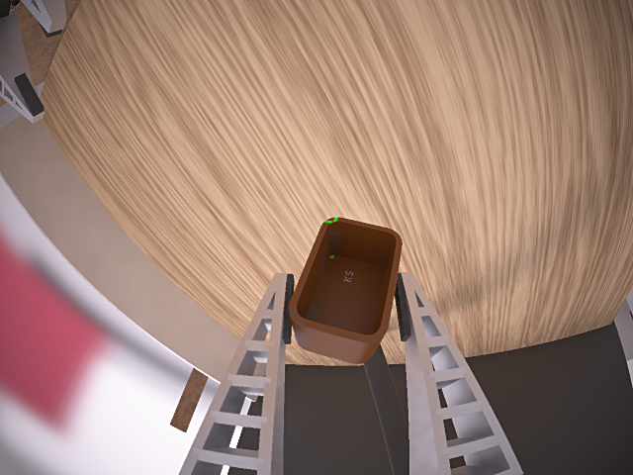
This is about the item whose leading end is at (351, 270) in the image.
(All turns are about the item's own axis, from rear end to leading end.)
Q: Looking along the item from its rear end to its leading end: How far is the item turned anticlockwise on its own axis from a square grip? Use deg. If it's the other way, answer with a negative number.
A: 17
